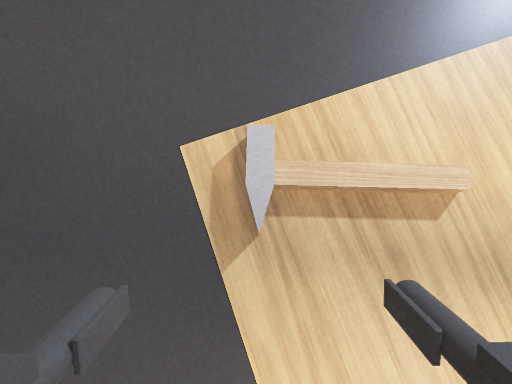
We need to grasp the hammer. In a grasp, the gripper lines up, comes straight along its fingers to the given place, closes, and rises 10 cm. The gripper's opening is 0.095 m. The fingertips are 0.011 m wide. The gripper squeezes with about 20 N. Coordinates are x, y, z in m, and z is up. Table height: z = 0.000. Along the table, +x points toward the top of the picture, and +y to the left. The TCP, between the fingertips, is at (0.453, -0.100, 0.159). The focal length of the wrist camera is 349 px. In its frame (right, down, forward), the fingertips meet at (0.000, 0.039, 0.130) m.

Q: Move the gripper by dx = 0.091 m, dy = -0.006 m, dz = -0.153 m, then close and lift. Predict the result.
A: A finger hits the hammer on the way in.

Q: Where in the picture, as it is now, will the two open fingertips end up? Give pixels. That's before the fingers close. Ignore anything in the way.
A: (207, 173) and (318, 170)
